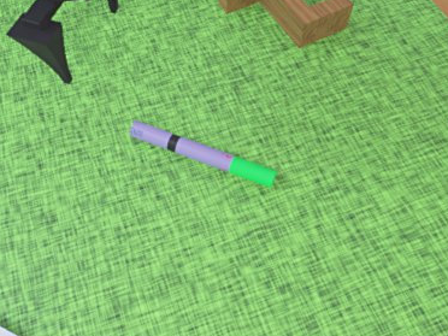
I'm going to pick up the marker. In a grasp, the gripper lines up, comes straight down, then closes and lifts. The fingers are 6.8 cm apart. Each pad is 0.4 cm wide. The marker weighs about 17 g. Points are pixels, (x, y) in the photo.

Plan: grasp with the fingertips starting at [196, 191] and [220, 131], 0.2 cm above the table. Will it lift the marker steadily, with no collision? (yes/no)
yes
